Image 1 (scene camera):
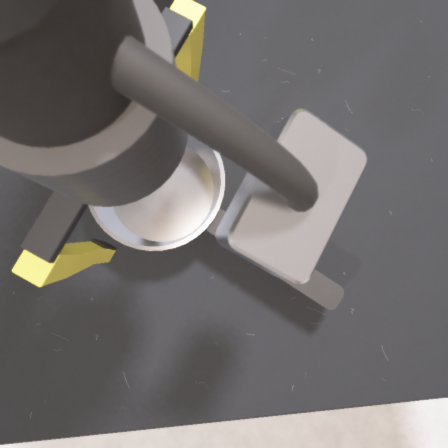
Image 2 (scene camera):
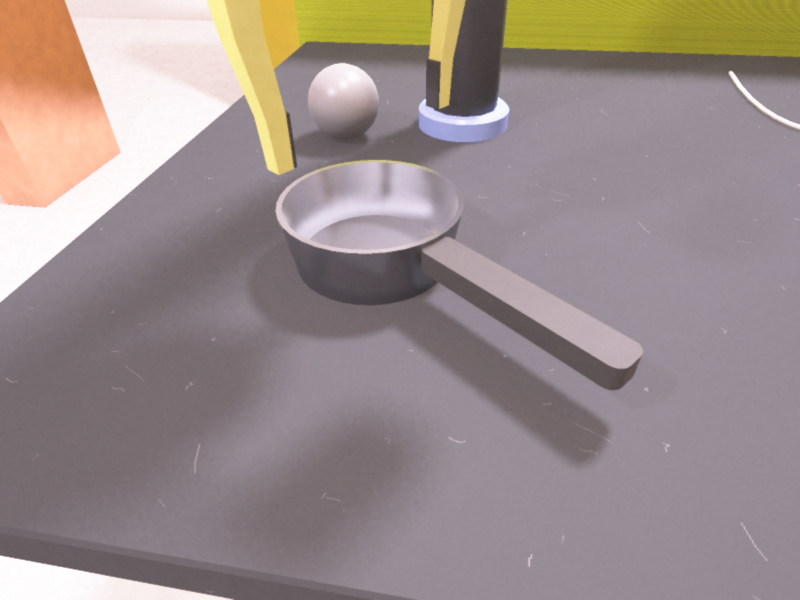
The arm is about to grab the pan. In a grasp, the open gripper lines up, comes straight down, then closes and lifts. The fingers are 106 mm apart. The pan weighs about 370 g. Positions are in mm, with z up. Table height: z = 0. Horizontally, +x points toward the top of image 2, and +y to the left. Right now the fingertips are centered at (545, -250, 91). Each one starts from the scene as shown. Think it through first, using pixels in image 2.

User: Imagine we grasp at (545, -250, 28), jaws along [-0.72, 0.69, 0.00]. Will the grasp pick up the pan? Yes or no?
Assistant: Open fingertips: (307, 266) and (428, 199)
Their height above the table: 28 mm
Way in: a finger hits the pan at (441, 178).
Answer: No

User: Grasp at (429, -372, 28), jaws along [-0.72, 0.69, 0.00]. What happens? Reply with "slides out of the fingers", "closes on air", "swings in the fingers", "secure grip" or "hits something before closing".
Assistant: Open fingertips: (569, 431) and (674, 307)
Their height above the table: 28 mm
Way in: clear.
The fingers overlap it by 11 mm from their tips.
Width at the pads: 21 mm
Once gripped, the pads press on it head-on.
Weight: about 370 g
Center of mass: (383, 243), 168 mm horizontally from the middle of where it's gripped
That's more twist than the pads can resist.
Answer: swings in the fingers

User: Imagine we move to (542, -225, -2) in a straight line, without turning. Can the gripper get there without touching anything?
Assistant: Path of the gripper's tip: (368, 133) to (338, 271)
Height above the table: 91 mm to -2 mm
After 90 mm, a finger hits the pan at (401, 233).
Answer: No
